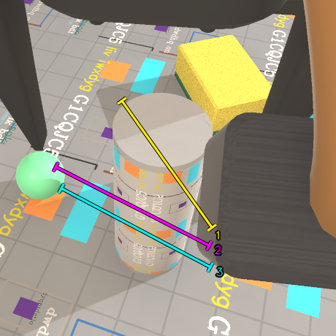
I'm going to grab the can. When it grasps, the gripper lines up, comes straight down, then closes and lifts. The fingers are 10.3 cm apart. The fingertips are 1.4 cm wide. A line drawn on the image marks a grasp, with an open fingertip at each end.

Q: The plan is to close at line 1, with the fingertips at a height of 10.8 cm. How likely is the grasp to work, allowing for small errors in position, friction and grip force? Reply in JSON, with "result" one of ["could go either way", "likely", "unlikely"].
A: {"result": "likely"}
